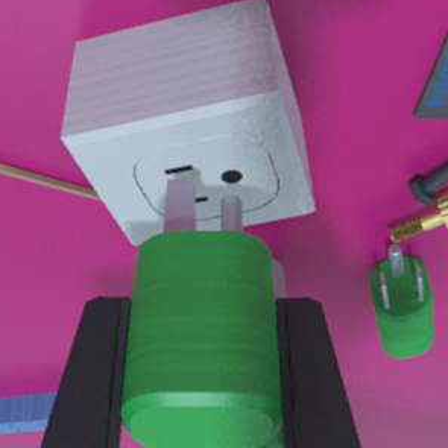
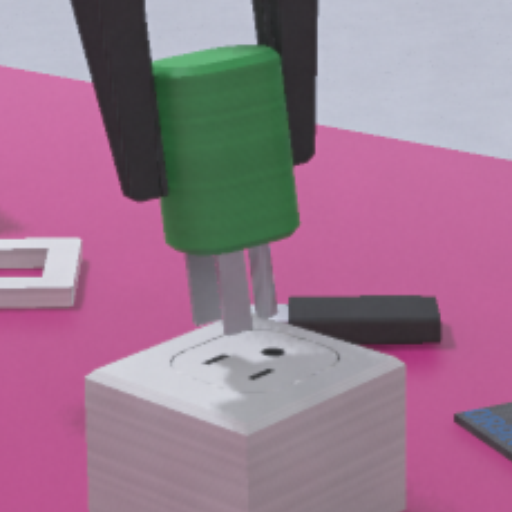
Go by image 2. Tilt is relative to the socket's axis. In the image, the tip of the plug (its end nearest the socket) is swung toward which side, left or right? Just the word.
right
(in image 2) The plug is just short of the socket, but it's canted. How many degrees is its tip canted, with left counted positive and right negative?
-6°
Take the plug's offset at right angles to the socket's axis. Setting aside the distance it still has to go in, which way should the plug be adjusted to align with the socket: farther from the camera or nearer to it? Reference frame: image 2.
Nearer
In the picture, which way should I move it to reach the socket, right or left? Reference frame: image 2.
right
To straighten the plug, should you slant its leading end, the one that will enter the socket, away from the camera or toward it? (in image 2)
away
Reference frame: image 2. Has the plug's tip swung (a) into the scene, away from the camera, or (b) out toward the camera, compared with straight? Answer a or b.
b
